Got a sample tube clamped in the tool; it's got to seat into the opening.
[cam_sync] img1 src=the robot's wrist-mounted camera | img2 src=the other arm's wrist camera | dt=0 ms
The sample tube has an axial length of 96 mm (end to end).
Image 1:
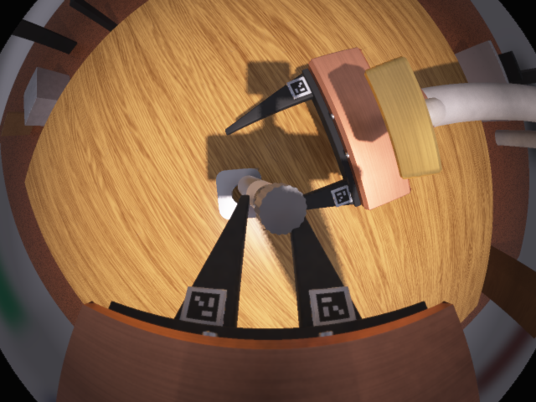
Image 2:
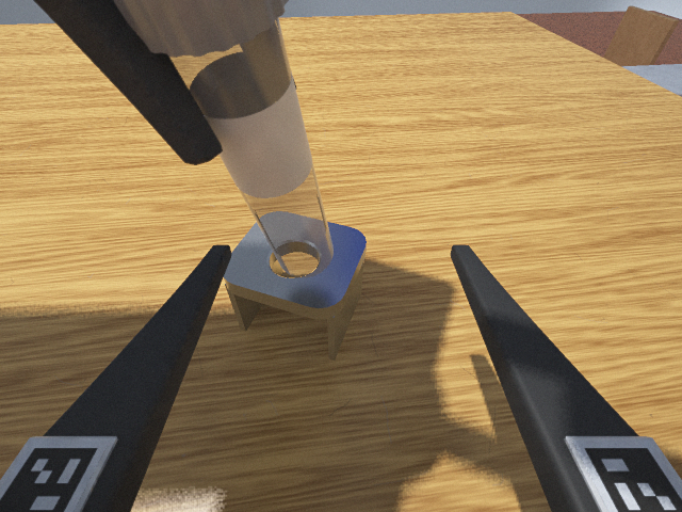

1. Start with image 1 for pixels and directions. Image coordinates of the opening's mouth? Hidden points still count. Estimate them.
[241, 194]

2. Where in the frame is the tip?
[248, 186]

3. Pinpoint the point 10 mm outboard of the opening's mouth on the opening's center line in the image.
[240, 196]

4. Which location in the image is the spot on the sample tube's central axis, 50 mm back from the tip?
[261, 195]

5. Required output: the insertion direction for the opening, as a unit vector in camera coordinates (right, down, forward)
[0.00, -0.22, 0.98]

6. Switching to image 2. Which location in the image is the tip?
[306, 253]

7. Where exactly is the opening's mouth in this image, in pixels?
[294, 257]

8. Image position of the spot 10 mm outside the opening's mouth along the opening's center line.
[292, 240]

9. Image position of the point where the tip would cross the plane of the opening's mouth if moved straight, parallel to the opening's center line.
[308, 279]

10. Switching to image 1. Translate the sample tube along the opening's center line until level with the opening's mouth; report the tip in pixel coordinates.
[249, 184]

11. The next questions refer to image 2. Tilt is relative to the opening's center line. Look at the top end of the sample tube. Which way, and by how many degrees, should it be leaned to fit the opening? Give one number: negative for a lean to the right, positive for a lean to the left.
-8°

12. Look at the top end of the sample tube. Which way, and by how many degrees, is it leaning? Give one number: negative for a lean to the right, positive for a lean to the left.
+8°

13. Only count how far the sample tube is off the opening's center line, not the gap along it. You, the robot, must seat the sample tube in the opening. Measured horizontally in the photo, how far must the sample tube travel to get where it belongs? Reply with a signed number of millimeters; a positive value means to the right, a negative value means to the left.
-4.9 mm

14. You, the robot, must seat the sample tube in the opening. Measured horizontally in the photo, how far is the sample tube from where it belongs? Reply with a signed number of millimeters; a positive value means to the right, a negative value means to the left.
+4.9 mm

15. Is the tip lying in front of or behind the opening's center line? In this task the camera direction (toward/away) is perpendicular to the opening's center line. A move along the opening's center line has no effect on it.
In front

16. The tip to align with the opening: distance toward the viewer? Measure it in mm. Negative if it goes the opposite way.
-13.0

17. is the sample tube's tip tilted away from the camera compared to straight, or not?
yes

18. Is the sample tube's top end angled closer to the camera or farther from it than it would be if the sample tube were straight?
It's angled closer to the camera.
